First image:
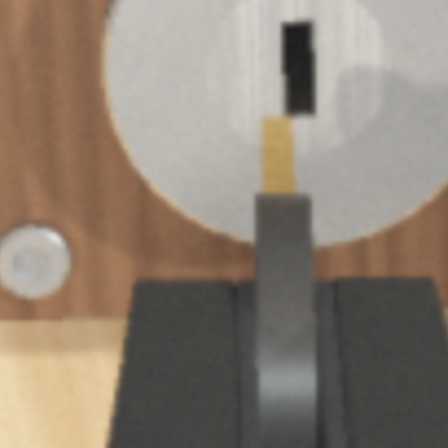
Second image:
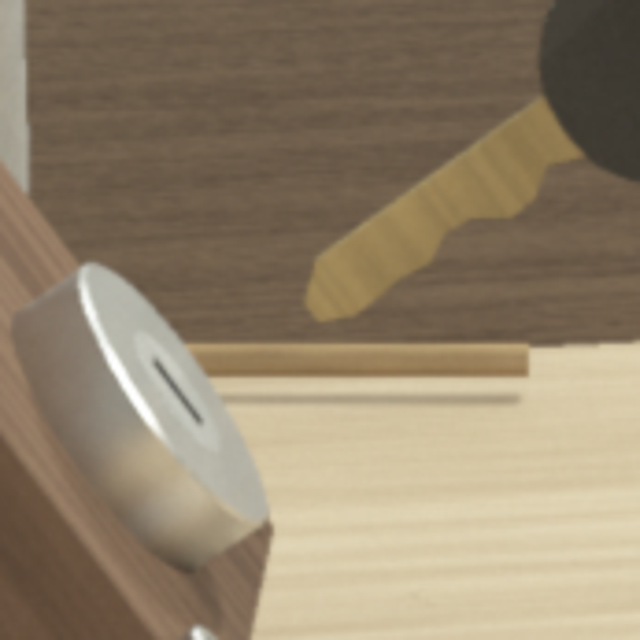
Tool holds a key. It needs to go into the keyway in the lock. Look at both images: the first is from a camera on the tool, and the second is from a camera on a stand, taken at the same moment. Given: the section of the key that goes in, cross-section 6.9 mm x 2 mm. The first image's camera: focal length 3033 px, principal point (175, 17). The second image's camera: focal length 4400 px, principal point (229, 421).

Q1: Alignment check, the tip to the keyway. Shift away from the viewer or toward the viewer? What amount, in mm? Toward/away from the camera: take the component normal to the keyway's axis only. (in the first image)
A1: toward, 0.4 mm
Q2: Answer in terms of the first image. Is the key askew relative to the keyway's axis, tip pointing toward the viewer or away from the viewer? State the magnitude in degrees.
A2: away, 1°
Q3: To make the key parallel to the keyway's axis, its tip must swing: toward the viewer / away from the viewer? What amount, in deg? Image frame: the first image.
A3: toward, 1°
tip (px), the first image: (276, 150)
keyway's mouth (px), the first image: (298, 69)
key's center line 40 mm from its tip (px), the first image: (285, 407)
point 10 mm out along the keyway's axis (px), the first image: (302, 119)
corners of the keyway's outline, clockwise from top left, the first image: (280, 21), (314, 20), (317, 116), (283, 117)
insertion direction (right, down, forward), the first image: [0.01, -0.32, 0.95]
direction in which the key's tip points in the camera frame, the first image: [0.02, -0.30, 0.95]
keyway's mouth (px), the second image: (177, 392)
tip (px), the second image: (312, 310)
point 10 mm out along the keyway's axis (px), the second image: (268, 329)
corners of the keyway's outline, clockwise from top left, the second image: (154, 356), (202, 420), (200, 428), (152, 363)
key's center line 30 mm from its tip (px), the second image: (591, 110)
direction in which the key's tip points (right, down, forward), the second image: [-0.79, 0.56, 0.23]
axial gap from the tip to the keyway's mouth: 14.5 mm
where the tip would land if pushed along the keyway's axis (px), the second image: (178, 401)
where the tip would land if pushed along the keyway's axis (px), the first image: (272, 76)
